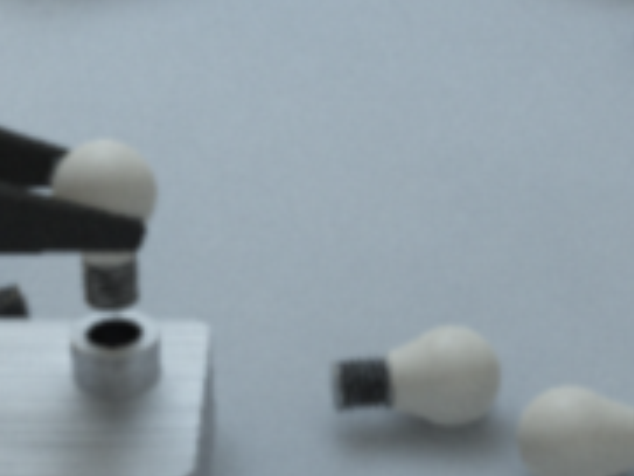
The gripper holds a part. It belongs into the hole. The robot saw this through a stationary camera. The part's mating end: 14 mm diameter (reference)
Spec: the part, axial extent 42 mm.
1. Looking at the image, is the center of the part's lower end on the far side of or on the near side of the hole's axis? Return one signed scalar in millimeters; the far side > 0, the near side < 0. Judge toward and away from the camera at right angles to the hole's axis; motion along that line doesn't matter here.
-0.3

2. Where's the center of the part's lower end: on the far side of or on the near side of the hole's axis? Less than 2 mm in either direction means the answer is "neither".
neither

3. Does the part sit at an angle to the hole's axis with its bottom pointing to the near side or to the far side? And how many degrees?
0°
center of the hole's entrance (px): (114, 333)
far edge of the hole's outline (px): (113, 317)
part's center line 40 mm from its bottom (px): (101, 155)
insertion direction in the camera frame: [0.10, 0.86, 0.50]
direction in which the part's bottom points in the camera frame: [0.10, 0.86, 0.50]
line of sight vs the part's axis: 59°
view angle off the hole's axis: 58°
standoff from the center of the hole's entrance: 9.8 mm
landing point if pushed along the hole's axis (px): (114, 333)
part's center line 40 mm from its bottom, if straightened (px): (101, 155)
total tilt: 0°
